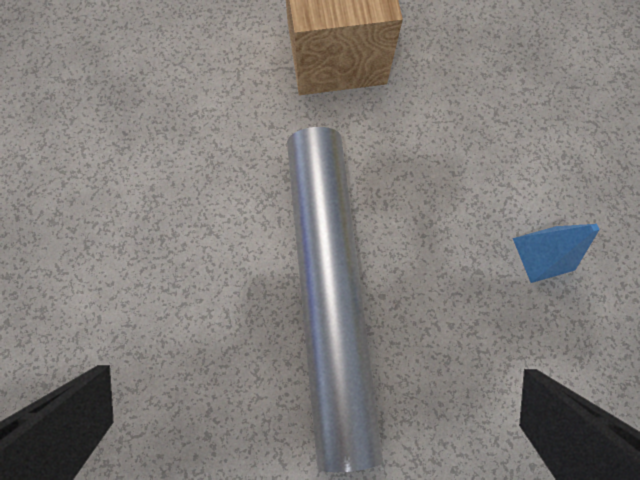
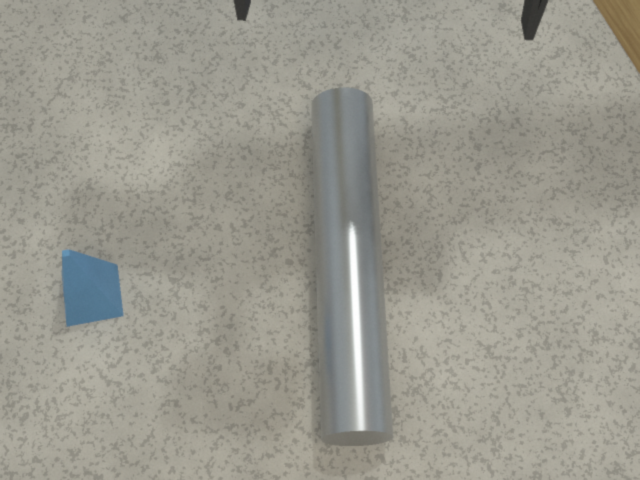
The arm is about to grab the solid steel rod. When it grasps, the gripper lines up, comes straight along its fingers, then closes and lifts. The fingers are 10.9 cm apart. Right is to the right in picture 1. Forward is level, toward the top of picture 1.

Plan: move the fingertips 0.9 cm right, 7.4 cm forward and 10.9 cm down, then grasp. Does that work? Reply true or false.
false

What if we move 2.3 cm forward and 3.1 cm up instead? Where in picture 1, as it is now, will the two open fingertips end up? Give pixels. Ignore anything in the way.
(64, 290) and (568, 294)

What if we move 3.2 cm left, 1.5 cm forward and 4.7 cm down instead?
(84, 346) and (376, 349)

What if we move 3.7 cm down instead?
(158, 388) and (475, 391)

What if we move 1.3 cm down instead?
(130, 392) and (503, 395)

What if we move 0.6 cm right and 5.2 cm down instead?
(187, 387) and (478, 390)

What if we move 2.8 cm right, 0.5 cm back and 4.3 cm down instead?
(243, 404) and (551, 407)

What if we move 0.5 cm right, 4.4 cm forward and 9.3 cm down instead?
(215, 288) and (439, 291)
